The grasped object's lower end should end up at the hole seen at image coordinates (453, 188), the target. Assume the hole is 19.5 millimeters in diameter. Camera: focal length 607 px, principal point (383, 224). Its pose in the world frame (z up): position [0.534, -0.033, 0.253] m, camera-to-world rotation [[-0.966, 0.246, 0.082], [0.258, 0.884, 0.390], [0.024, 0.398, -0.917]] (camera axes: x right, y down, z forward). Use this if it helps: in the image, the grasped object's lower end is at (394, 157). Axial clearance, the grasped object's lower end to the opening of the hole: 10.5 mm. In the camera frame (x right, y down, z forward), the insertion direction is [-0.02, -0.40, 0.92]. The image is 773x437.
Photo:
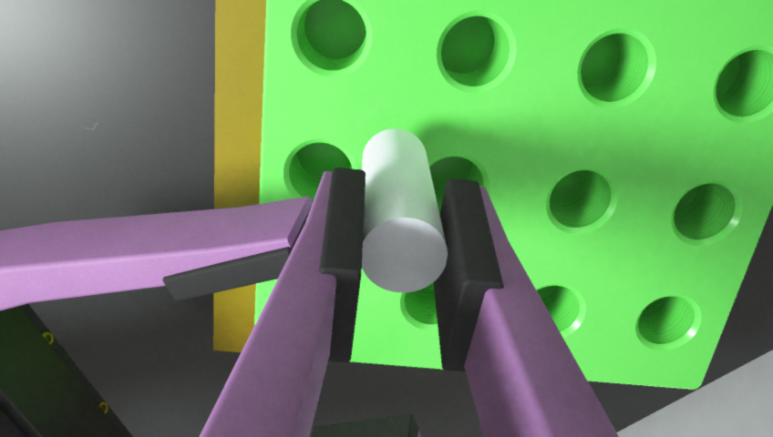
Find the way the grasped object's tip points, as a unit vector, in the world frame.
[-0.03, -0.08, -1.00]
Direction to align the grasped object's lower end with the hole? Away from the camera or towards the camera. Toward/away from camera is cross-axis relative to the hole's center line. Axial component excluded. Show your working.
Tip at (394, 157), hole at (453, 188)
Gap along the axis ≈ 10.5 mm
Pushed straight in, it lands at (393, 147)
Its miss has a component of 55.4 px towards the camera
Scale that way ≈ 3.12 px/mm
Offset = 55.4 / 3.12 = 17.8 mm
Answer: Away
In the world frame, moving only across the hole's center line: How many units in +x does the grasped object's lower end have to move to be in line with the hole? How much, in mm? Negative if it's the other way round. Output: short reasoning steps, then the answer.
Move right ≈ 14.3 mm, along [-1.00, -0.02, 0.00]
Move away from the camera ≈ 17.7 mm, along [-0.02, 1.00, 0.00]
x: 14.3 × -1.0 + 17.7 × -0.02 = -14.7 mm
Answer: -14.7
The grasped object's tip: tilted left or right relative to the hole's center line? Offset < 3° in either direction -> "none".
none
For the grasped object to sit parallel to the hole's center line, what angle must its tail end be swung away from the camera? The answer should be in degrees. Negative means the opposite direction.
-5
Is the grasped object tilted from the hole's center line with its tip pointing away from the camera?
No
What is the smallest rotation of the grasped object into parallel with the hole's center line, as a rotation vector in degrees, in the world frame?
[5, -2, 0]
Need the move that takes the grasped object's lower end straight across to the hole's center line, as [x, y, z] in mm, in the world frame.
[-14.6, 17.5, 0.0]
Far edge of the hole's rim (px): (460, 216)
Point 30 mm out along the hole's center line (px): (467, 227)
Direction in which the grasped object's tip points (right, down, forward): [-0.02, -0.47, 0.88]
